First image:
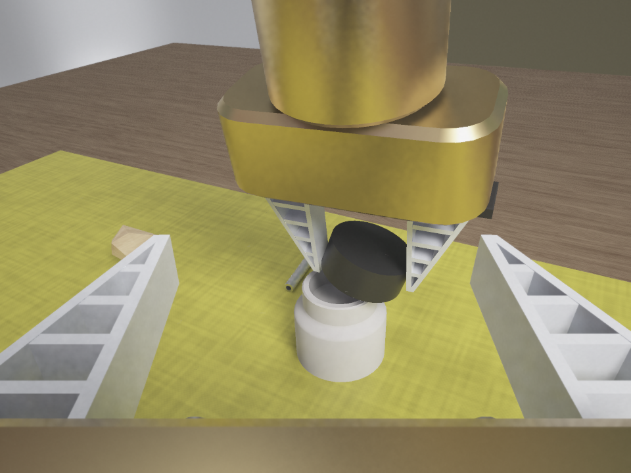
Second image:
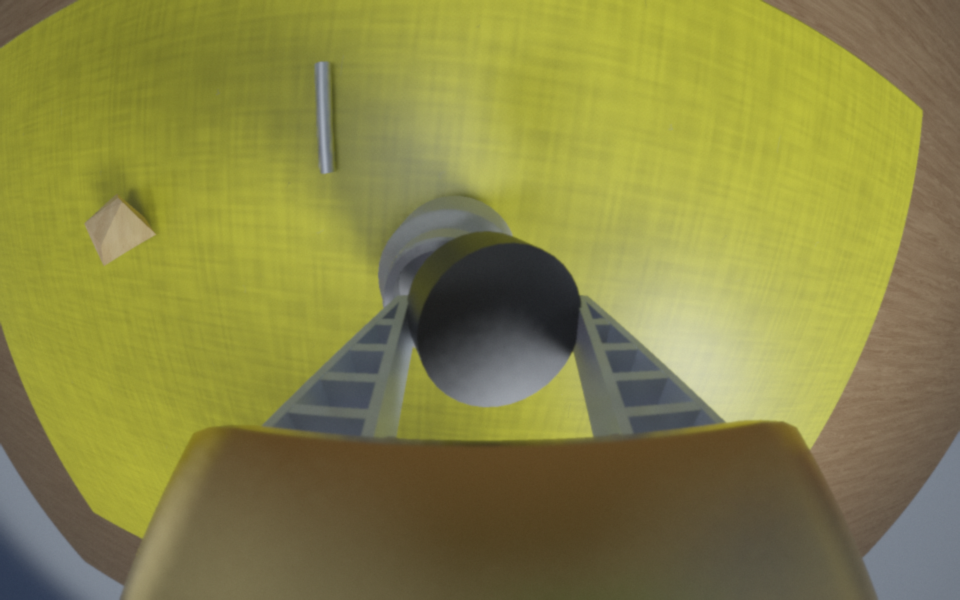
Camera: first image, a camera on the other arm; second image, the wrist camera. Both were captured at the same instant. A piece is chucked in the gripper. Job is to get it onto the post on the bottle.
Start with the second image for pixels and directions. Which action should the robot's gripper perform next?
Tilt the piece's rear end 17.4 degrees left and 6.2 degrees away from the camera, pivoting on its leading end. Move the piece 12 mm left and 3 mm away from the camera. Then slide it straight on.
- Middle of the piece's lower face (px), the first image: [361, 273]
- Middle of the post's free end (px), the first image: [339, 284]
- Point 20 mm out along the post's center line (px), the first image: [339, 255]
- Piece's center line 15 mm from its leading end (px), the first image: [370, 253]
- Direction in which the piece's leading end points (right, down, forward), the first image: [-0.28, 0.79, 0.55]
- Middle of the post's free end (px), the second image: [445, 301]
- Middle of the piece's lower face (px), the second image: [482, 307]
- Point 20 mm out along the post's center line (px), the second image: [440, 328]
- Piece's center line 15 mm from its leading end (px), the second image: [499, 324]
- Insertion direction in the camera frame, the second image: [0.00, -0.38, 0.92]
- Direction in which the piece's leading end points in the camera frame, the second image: [-0.31, -0.30, 0.90]
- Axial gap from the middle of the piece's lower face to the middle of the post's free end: 9 mm
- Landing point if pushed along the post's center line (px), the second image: [482, 295]
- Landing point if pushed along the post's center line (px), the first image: [361, 286]
